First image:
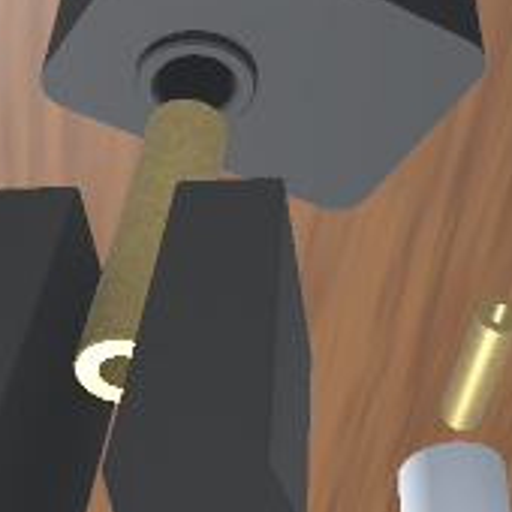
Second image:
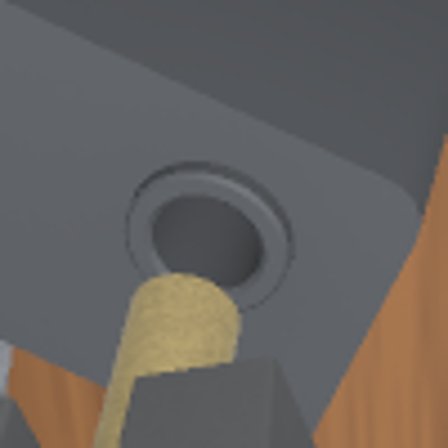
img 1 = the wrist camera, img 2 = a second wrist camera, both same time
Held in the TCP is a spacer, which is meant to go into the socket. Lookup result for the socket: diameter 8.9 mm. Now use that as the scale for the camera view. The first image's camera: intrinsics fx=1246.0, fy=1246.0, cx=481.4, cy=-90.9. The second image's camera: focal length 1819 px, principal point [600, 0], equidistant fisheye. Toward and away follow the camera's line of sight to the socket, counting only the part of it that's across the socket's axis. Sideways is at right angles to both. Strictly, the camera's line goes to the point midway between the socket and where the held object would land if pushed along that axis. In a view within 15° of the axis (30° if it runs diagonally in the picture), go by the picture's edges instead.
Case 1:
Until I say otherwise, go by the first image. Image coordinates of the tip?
[188, 129]
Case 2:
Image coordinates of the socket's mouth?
[195, 87]
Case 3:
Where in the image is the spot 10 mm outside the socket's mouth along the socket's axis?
[188, 154]
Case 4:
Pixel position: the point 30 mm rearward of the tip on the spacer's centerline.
[125, 366]
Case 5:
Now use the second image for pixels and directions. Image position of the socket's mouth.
[204, 247]
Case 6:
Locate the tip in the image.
[184, 317]
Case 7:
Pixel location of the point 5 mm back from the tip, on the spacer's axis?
[174, 362]
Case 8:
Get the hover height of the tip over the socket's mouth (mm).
7.6 mm
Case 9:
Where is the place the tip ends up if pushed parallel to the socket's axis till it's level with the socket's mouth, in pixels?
[209, 259]
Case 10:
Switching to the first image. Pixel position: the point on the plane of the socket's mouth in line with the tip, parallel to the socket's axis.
[193, 80]
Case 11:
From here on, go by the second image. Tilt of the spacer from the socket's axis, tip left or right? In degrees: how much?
Left, 7 degrees
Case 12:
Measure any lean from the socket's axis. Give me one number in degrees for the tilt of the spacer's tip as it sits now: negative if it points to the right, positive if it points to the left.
+7°
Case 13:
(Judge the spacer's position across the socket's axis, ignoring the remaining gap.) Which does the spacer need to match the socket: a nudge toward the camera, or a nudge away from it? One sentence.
It needs a nudge toward the camera.
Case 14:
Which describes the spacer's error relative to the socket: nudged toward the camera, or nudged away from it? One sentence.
It's nudged away from the camera.
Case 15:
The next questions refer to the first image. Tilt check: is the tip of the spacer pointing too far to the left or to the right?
right
